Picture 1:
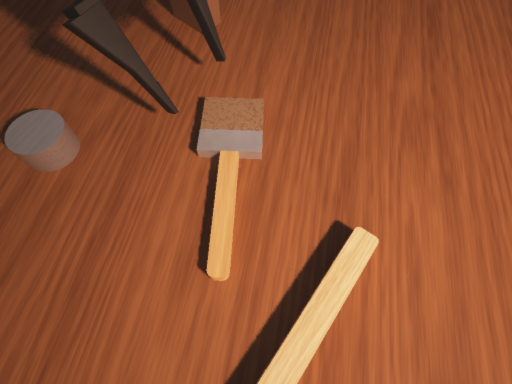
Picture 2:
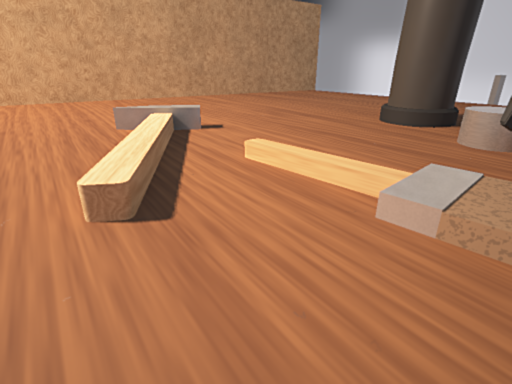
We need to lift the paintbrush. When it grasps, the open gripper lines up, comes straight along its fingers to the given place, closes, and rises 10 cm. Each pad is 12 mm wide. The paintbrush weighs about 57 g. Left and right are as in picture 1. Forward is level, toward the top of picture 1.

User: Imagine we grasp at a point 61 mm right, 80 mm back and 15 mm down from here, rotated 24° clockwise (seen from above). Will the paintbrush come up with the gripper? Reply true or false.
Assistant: false
